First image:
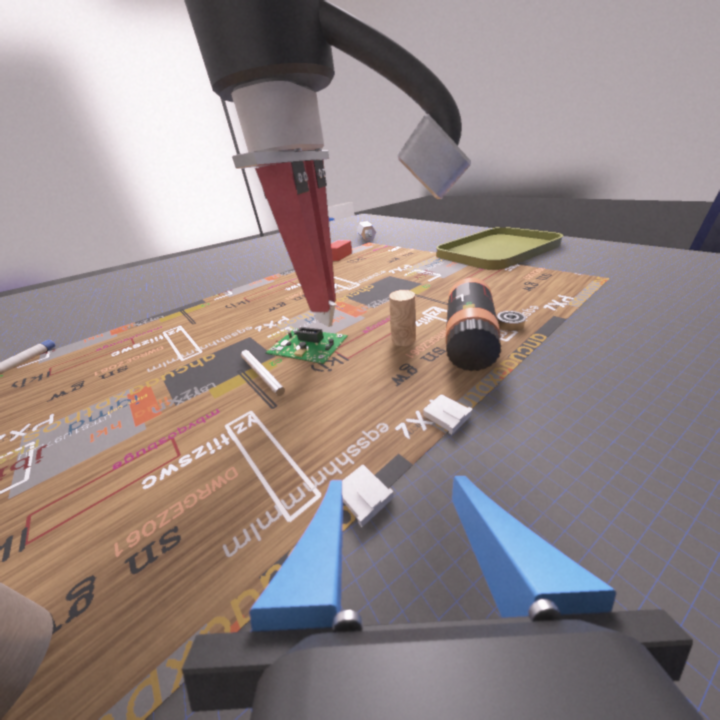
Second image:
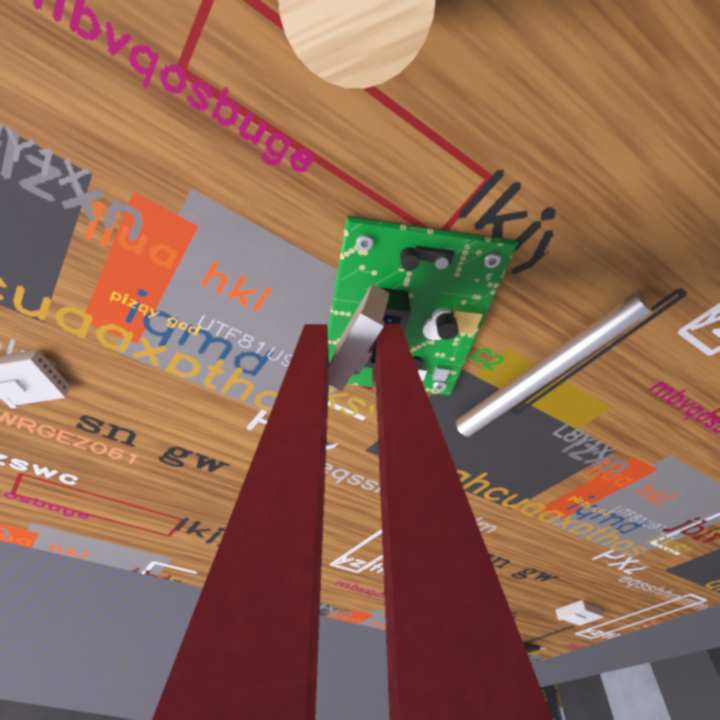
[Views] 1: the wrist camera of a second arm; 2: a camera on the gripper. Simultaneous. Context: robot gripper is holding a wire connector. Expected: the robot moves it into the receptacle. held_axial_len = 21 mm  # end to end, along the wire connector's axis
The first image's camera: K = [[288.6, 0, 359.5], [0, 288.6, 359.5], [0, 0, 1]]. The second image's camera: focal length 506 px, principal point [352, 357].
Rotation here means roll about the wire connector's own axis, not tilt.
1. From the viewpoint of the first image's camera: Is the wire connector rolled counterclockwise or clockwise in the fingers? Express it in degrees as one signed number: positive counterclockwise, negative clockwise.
-28
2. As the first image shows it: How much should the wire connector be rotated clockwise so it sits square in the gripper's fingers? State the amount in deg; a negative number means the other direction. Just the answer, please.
-28
